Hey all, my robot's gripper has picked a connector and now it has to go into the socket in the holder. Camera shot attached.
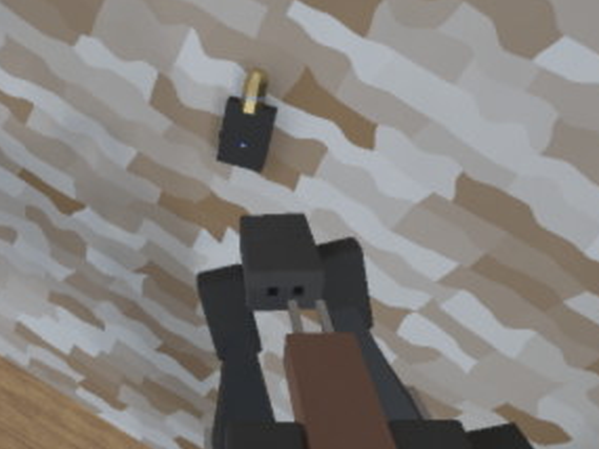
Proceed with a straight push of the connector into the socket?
No. Twist the connector 2° anticlockwise, as seen from its rear end. Shift the connector 3.0 mm to the left and 1.8 mm further from the camera. Then push it straight in.

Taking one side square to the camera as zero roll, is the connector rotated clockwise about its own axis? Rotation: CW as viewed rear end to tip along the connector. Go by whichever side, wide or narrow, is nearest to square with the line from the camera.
Yes
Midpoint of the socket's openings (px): (286, 292)
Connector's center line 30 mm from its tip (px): (342, 434)
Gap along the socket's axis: 7.0 mm
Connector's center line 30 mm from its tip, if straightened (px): (342, 434)
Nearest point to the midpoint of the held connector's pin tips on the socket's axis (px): (291, 314)
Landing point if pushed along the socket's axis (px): (299, 281)
